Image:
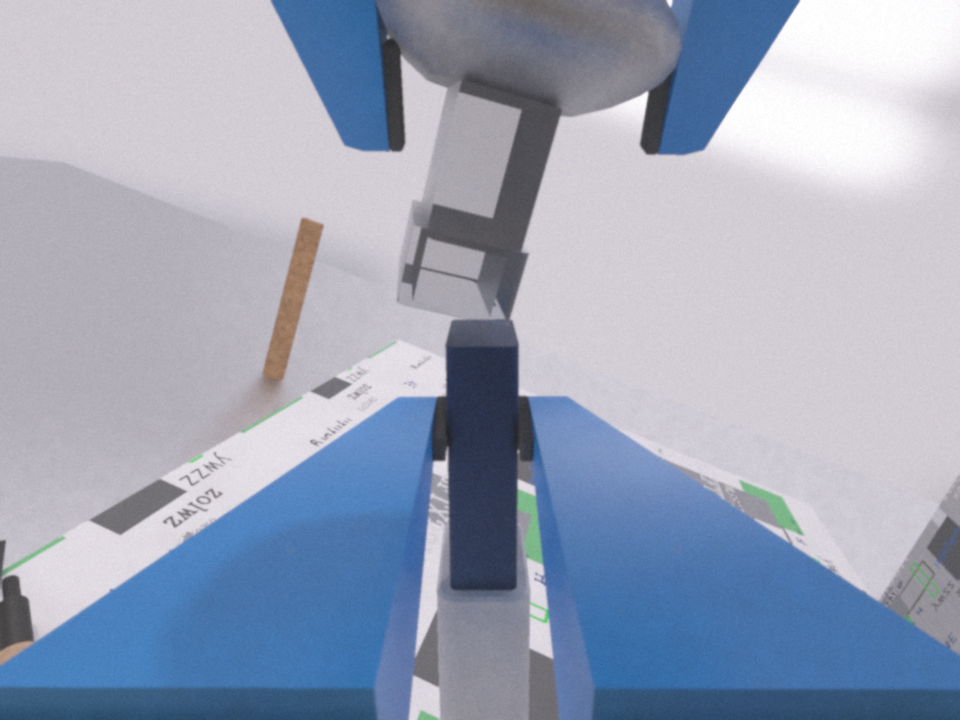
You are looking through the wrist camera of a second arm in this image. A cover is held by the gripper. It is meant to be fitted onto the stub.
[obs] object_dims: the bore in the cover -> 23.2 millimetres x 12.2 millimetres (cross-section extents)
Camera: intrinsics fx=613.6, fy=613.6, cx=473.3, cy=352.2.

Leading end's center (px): (447, 291)
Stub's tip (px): (482, 331)
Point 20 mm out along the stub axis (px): (481, 209)
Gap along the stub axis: 6.8 mm
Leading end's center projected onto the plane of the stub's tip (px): (448, 331)
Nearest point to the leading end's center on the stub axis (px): (481, 291)

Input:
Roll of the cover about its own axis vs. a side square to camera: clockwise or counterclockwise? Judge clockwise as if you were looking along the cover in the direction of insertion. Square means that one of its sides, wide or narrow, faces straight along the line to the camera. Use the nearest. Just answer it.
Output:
Counterclockwise

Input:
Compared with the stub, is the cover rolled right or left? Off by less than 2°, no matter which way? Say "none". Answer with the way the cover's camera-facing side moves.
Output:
Right

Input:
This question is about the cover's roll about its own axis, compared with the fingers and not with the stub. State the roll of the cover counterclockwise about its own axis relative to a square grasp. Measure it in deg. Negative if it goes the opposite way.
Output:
7

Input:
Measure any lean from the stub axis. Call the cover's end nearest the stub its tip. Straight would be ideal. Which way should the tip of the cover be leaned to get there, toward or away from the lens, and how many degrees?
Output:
Toward the lens, 6°
